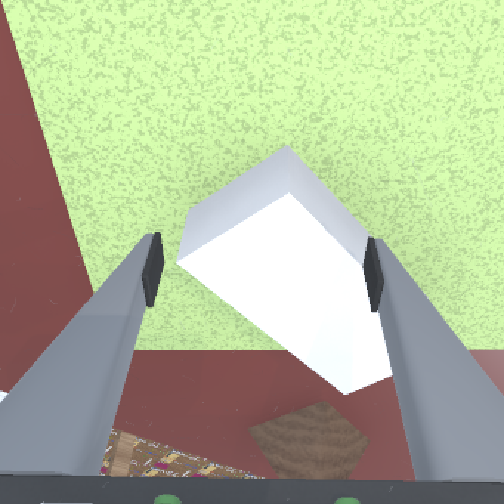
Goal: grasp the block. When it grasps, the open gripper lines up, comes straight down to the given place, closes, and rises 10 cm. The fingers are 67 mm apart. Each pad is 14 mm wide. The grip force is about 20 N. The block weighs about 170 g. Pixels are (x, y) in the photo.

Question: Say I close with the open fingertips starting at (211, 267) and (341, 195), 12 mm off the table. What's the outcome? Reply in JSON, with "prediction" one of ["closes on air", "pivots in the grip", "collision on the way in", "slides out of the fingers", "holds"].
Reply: {"prediction": "holds"}
